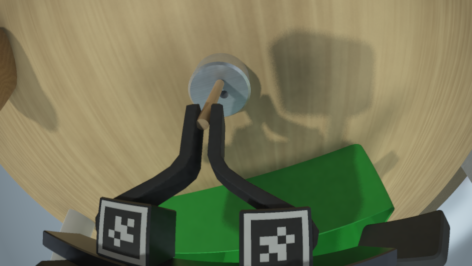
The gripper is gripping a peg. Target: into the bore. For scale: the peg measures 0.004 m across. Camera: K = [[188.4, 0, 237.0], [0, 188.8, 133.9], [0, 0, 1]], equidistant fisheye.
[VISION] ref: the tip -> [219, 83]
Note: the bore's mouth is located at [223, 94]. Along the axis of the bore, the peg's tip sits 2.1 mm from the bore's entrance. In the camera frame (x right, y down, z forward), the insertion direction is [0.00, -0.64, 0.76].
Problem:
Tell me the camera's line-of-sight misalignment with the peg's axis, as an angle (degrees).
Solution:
23 degrees
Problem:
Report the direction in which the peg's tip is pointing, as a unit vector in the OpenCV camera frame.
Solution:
[0.07, -0.59, 0.80]
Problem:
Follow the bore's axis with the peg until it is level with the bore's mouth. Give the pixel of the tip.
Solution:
[220, 81]
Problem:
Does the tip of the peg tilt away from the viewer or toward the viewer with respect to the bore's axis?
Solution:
away
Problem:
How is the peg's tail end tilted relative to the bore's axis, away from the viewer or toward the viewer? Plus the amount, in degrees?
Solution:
toward, 3 degrees
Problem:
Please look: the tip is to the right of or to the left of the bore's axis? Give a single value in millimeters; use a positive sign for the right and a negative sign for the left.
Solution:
-3
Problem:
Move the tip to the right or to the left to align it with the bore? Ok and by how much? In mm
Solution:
right, 3 mm
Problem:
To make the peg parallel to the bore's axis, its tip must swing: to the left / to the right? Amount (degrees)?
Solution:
left, 5 degrees
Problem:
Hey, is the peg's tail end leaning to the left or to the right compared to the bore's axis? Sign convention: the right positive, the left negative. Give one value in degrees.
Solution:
-5
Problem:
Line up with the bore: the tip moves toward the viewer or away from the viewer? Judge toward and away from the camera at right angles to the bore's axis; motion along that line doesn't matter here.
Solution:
away
